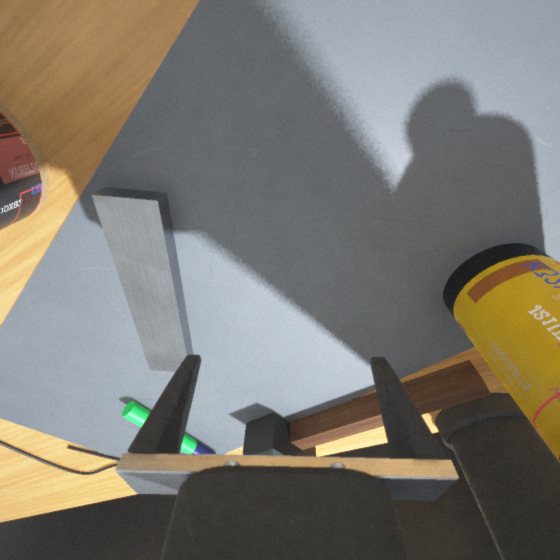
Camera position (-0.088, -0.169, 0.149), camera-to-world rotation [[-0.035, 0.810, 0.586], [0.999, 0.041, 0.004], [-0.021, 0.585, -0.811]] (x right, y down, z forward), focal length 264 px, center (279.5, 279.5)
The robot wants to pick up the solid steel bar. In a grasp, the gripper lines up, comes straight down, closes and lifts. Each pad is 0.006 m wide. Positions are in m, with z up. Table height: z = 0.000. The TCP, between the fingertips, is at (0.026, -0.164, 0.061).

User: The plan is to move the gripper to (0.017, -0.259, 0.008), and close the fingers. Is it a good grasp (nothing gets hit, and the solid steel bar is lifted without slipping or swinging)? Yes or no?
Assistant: Yes

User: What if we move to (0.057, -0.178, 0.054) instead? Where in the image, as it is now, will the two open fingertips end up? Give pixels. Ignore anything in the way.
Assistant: (188, 378) and (333, 380)

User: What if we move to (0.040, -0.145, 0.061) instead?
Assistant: (237, 374) and (398, 376)

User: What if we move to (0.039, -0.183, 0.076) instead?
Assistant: (159, 395) and (334, 397)
